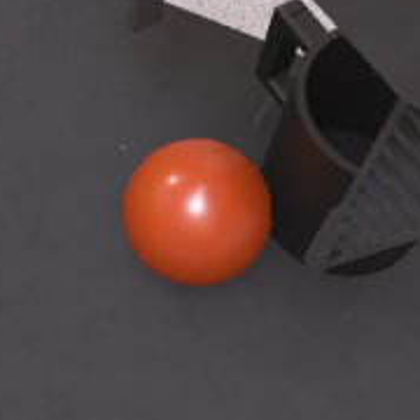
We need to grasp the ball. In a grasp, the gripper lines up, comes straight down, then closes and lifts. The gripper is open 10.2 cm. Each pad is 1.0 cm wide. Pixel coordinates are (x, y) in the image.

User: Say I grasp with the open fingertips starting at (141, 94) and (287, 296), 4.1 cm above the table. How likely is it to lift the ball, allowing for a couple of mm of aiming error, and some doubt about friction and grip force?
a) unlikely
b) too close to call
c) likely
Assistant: b
